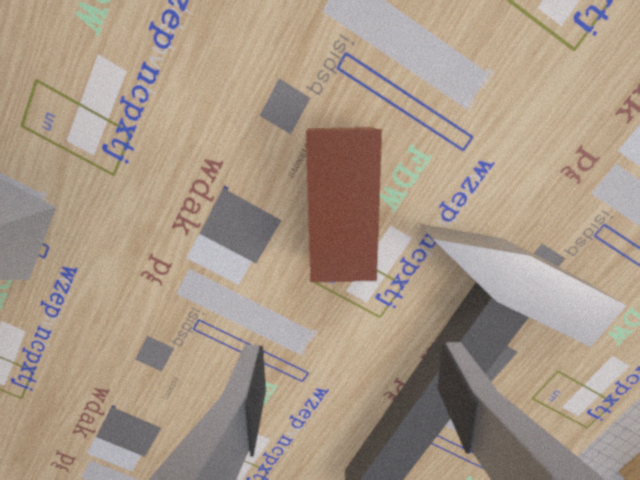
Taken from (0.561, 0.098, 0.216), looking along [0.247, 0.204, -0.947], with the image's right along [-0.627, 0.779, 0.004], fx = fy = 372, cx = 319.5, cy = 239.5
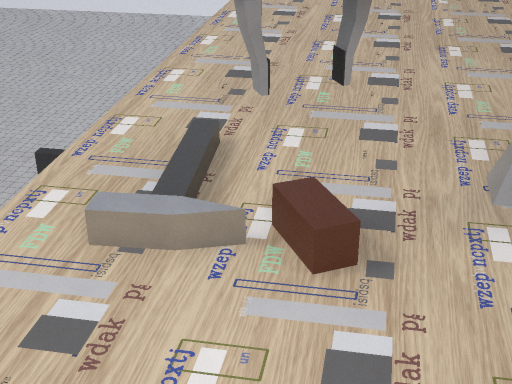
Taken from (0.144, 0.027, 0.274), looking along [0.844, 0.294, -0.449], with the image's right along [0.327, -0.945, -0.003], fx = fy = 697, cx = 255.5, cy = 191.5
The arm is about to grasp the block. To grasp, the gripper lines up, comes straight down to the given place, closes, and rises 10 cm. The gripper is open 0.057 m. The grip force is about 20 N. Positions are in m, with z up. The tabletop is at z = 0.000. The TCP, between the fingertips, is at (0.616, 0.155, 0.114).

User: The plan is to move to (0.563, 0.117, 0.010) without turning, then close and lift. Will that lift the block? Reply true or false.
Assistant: true
